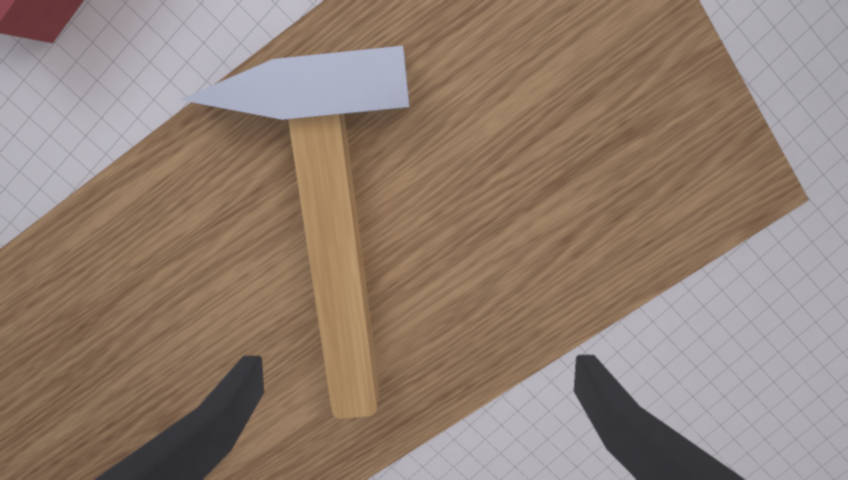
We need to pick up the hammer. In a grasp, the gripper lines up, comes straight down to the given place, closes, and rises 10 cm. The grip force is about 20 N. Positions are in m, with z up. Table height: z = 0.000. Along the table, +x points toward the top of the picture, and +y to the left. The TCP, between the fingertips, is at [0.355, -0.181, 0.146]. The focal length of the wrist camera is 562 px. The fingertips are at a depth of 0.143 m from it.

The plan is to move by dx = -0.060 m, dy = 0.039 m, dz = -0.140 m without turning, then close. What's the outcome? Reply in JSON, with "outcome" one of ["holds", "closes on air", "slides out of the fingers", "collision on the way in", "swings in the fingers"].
{"outcome": "swings in the fingers"}
